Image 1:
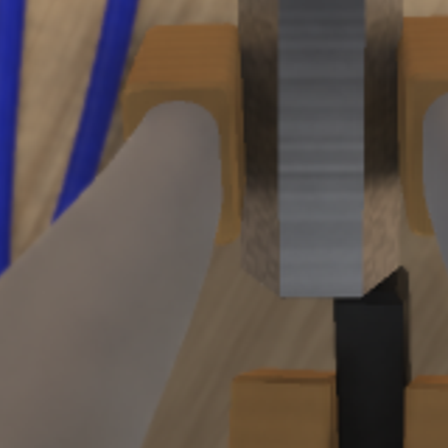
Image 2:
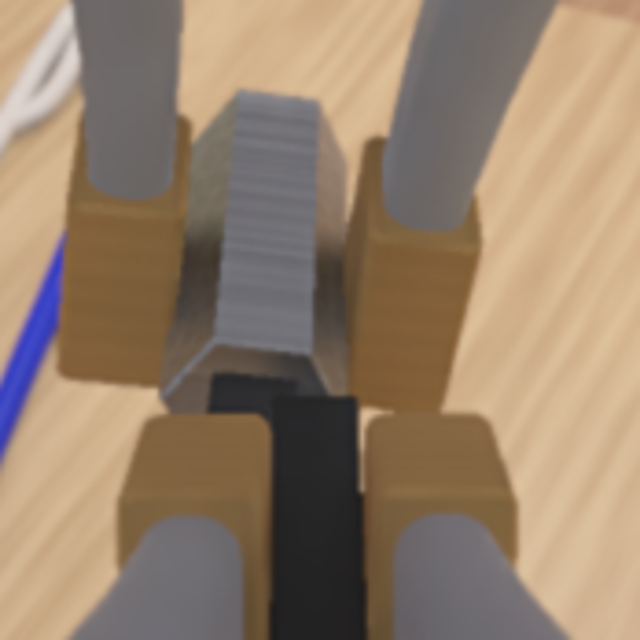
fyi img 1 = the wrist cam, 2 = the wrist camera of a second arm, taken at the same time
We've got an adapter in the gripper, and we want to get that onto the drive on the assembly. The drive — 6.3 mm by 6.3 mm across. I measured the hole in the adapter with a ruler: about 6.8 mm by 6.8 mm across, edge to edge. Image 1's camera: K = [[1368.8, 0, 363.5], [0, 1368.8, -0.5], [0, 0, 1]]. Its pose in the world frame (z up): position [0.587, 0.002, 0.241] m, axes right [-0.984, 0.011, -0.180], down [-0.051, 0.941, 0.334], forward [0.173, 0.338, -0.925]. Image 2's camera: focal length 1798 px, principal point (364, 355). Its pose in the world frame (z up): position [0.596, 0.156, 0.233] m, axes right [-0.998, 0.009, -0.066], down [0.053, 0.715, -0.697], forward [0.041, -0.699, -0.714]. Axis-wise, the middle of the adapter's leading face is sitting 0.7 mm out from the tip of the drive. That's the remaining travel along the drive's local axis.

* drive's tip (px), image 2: (315, 419)
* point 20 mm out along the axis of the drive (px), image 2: (312, 245)
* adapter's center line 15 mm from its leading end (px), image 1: (320, 109)
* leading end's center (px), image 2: (252, 410)
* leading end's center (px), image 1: (320, 271)
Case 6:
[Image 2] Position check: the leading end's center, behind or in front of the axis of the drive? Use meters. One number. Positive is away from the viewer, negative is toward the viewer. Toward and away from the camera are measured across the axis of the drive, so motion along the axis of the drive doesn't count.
-0.0001
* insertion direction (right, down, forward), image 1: [0.03, 0.96, 0.29]
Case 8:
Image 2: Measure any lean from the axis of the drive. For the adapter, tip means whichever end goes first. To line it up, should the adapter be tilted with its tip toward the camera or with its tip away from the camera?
Tilt it 5° with its tip away from the camera.
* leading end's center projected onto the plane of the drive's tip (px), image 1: (320, 278)
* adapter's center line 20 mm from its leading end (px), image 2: (263, 254)
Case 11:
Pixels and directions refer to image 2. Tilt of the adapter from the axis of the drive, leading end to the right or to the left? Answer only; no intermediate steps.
left
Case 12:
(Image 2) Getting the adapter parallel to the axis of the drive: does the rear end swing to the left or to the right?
left
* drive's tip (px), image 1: (371, 278)
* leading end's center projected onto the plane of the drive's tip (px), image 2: (252, 418)
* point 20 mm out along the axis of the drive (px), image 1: (365, 67)
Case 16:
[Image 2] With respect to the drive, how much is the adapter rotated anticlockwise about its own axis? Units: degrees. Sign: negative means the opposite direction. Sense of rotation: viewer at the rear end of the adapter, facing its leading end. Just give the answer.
8
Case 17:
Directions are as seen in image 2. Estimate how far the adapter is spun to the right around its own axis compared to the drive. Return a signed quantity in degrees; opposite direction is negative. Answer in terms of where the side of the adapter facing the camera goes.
8
